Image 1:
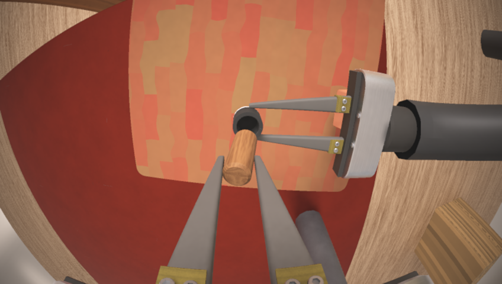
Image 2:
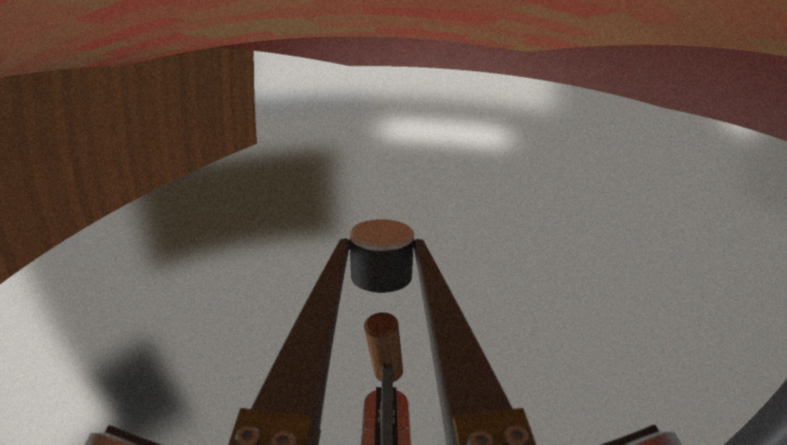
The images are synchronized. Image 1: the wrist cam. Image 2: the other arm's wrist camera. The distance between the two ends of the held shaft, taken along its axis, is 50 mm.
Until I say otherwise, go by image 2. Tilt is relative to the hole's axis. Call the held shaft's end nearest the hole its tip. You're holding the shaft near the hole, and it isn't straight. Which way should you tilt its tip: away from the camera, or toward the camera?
away
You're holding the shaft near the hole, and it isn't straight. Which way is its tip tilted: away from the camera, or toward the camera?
toward
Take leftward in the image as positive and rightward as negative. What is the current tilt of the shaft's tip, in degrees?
6°
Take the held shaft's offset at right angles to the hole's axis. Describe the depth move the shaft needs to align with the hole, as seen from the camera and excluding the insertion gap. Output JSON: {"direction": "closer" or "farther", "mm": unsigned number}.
{"direction": "closer", "mm": 3}
